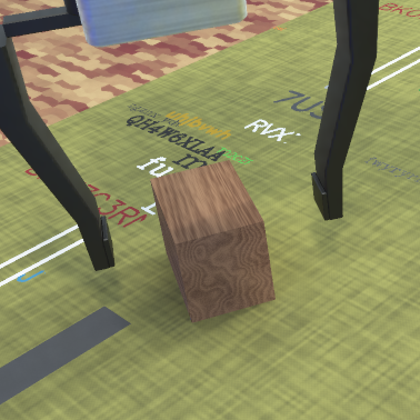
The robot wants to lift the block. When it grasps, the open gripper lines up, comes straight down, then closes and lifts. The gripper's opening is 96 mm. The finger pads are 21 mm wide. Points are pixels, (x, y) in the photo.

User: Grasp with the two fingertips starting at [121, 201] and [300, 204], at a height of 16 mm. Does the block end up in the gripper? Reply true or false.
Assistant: false
